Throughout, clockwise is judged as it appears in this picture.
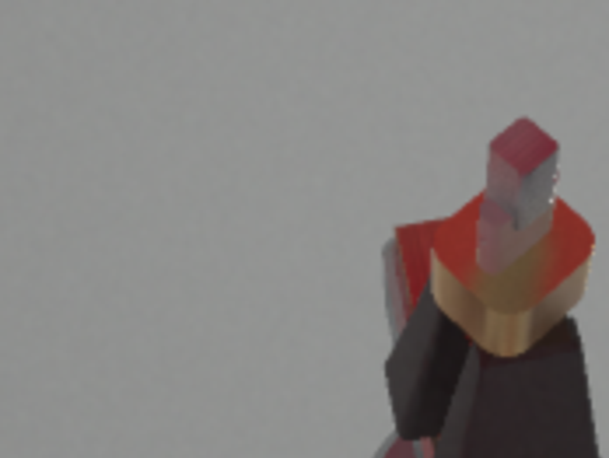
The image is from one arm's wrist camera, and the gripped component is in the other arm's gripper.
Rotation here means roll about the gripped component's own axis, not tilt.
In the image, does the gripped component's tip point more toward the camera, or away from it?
Toward

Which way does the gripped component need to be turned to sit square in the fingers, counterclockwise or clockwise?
Clockwise

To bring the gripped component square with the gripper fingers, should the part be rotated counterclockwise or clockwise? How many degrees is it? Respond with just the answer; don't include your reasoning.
32° clockwise
